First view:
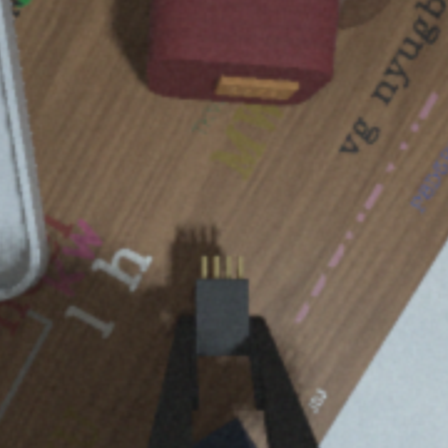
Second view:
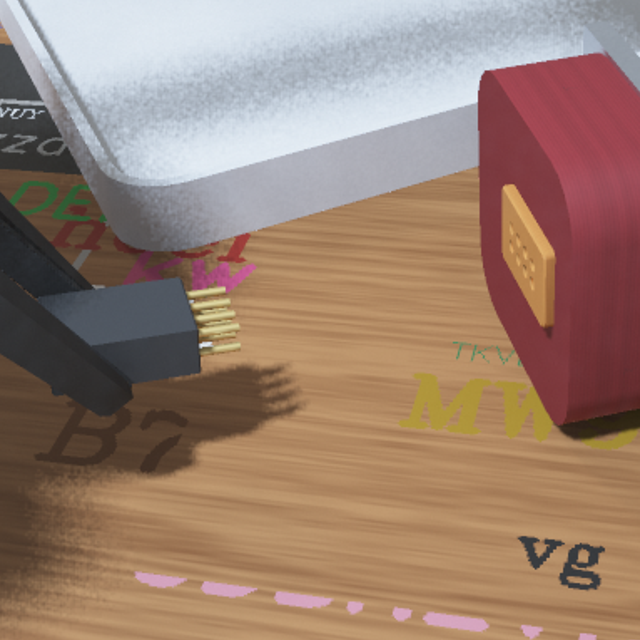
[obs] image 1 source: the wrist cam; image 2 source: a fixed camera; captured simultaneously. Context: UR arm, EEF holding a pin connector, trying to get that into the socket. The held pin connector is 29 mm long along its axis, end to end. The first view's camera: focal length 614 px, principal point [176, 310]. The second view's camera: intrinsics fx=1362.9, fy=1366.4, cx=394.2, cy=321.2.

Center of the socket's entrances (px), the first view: [255, 92]
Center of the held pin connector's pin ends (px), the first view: [222, 256]
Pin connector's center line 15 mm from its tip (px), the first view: [221, 308]
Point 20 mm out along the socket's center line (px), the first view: [249, 167]
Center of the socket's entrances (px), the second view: [521, 255]
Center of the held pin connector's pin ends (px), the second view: [232, 317]
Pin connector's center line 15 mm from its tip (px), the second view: [135, 332]
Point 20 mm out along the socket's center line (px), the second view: [396, 278]
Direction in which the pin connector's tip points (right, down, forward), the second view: [0.95, -0.15, 0.26]
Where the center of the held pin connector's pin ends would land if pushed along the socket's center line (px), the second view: [511, 266]
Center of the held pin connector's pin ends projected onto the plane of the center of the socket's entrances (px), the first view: [234, 94]
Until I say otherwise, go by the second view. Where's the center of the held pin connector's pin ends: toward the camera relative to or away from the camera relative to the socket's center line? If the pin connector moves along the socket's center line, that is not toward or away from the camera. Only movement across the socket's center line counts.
Away
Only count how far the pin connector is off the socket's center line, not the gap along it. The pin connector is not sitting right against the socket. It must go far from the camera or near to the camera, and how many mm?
Near to the camera, by 7.2 mm.
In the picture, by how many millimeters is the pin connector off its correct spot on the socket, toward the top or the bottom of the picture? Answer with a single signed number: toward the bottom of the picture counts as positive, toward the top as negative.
+1.3 mm
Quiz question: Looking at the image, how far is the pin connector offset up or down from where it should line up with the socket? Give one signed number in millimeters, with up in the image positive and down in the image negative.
-1.3 mm
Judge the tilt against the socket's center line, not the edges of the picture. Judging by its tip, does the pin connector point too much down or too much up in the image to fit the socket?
down
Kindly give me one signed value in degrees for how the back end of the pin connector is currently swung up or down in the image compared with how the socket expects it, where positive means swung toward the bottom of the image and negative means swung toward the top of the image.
-2°
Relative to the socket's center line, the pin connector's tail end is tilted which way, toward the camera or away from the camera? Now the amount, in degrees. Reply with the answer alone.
6° toward
